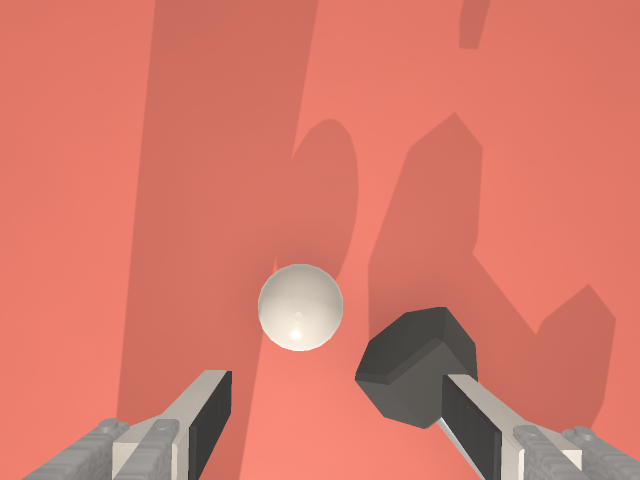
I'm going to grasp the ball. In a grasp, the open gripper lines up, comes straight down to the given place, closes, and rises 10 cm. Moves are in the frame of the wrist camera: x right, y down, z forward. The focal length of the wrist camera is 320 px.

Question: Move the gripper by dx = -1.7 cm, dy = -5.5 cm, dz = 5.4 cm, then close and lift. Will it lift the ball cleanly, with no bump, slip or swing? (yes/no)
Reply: no
